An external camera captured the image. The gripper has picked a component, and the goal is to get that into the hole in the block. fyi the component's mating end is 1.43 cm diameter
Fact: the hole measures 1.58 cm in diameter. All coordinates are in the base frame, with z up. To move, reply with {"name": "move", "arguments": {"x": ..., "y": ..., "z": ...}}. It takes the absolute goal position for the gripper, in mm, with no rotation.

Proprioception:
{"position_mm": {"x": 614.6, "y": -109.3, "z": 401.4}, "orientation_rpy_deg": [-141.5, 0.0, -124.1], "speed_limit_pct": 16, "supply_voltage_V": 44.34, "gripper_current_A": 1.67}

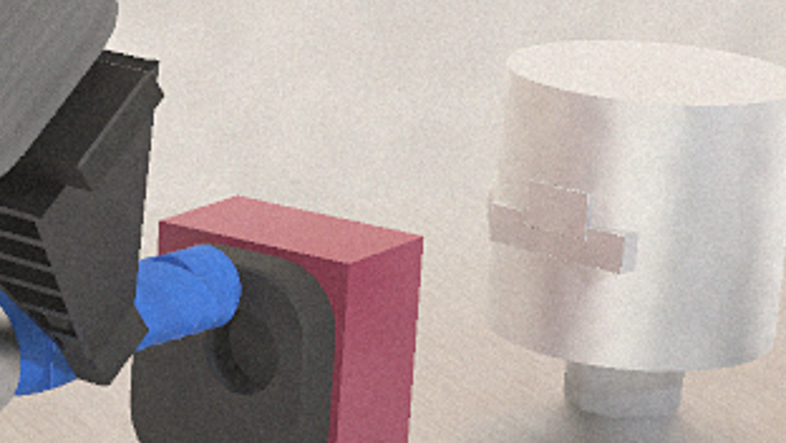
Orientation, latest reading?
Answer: [-141.5, 0.0, -124.1]

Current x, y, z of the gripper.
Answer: {"x": 614.6, "y": -109.3, "z": 401.4}
